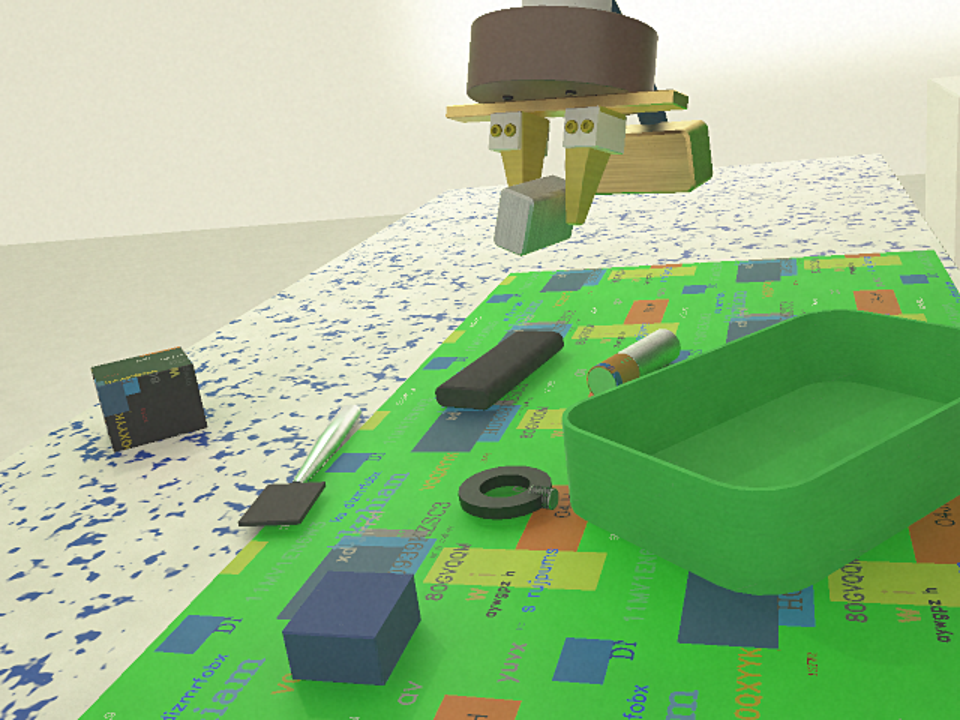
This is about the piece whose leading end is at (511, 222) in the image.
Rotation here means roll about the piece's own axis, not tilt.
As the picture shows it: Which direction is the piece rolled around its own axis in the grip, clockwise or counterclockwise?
Clockwise
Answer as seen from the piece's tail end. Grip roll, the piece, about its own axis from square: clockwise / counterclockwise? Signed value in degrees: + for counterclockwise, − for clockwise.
+18.1
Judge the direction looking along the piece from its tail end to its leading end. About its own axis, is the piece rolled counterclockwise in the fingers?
Yes
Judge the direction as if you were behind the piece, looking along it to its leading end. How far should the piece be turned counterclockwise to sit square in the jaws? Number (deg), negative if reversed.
-18.1
